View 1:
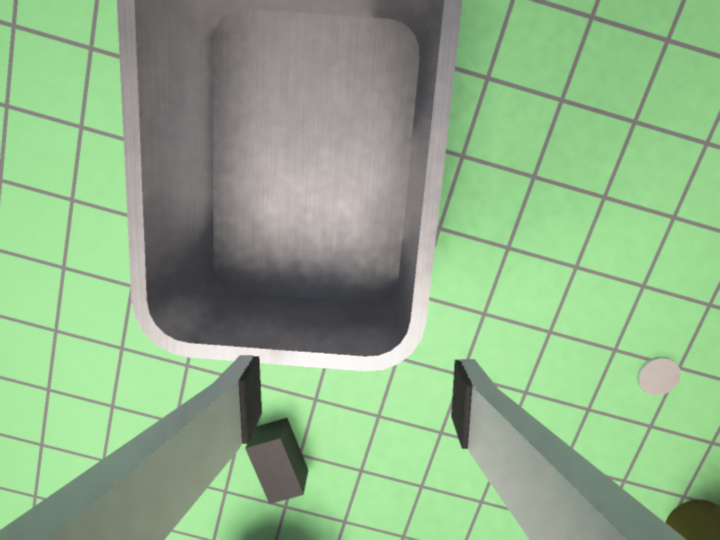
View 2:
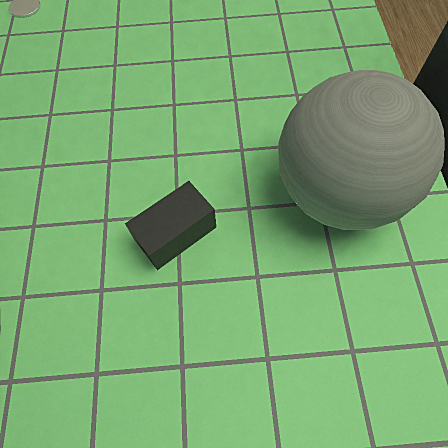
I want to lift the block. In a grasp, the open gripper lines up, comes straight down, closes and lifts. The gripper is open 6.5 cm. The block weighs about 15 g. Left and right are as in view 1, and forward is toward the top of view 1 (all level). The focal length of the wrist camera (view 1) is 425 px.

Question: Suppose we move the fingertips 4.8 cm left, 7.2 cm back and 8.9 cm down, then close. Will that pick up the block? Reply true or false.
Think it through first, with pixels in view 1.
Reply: Open fingertips: (224, 422) and (335, 425)
Their height above the table: 0.7 cm
Way in: clear.
The fingers overlap it by 1.4 cm from their tips.
Width at the pads: 2.2 cm
Once gripped, the pads press on it about 5° from head-on.
Weight: about 15 g
Center of mass: (278, 459), 1.7 cm horizontally from the middle of where it's gripped
The pads can hold that.
Answer: true
